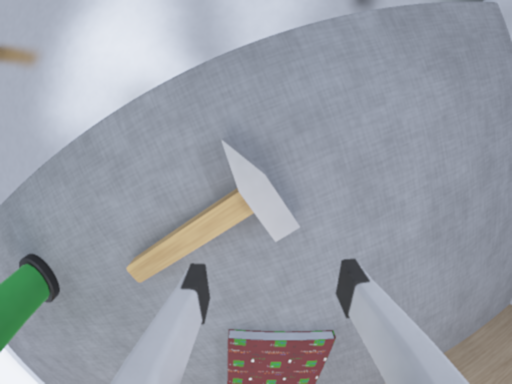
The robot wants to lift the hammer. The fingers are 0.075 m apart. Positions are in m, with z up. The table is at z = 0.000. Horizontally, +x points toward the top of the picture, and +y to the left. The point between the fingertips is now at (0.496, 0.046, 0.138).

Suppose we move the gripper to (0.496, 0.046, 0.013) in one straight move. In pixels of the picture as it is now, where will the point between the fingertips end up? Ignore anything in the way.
(265, 207)

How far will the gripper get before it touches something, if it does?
About 0.117 m

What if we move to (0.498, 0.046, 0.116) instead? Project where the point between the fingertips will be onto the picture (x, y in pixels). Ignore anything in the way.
(272, 258)

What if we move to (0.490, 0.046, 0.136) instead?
(273, 288)
